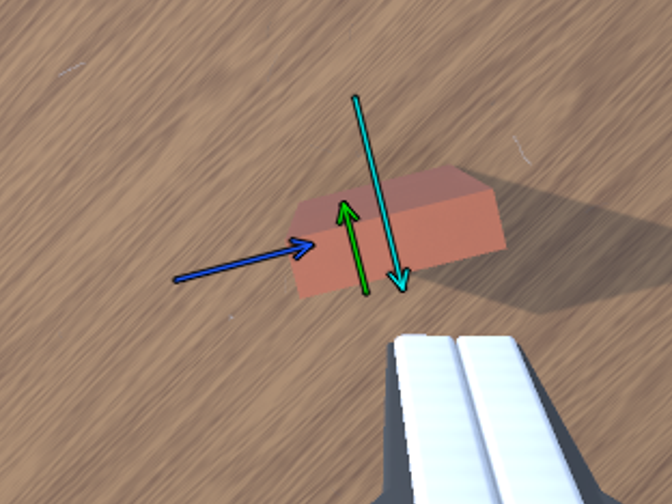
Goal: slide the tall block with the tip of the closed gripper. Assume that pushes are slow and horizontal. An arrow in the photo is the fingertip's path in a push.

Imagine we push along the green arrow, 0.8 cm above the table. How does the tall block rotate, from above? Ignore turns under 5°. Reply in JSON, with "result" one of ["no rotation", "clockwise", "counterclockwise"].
{"result": "clockwise"}
